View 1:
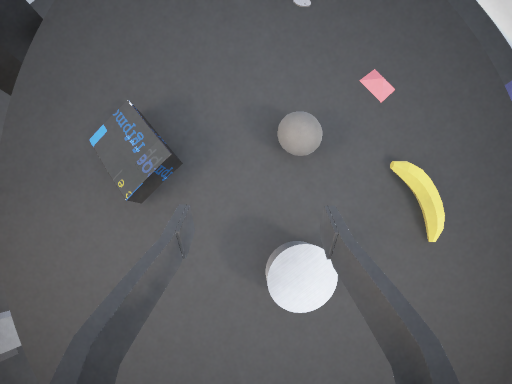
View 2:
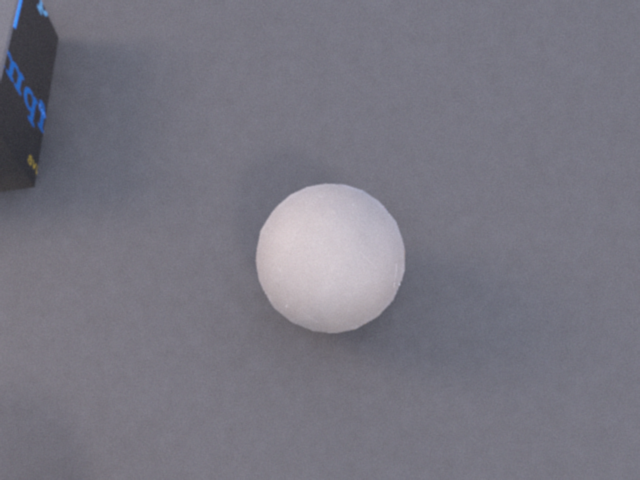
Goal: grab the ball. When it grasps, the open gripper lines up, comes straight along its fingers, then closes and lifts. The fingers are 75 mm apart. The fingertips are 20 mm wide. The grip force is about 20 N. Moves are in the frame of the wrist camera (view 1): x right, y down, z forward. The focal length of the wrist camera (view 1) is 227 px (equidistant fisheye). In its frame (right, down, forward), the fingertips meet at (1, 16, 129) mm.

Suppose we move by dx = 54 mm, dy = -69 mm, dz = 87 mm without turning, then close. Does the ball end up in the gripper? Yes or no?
Yes

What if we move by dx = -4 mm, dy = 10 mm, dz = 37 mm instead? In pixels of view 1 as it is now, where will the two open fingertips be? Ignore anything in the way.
(202, 225) and (302, 226)

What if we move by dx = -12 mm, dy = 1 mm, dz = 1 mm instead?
(175, 219) and (301, 221)

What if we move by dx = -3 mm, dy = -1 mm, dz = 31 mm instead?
(201, 211) and (305, 212)

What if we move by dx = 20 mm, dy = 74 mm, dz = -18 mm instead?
(227, 345) and (351, 338)

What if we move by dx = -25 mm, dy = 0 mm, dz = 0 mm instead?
(154, 216) and (278, 219)

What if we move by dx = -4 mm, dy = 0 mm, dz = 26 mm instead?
(197, 213) and (305, 214)

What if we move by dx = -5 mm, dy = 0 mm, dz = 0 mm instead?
(184, 217) and (312, 219)

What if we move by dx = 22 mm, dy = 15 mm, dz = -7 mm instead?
(228, 246) and (358, 244)
